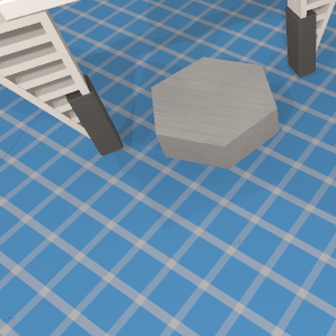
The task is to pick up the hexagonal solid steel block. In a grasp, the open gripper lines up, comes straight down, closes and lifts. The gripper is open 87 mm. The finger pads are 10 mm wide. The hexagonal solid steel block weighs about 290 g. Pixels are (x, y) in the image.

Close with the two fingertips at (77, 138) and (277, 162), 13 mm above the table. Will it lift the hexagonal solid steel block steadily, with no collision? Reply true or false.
false
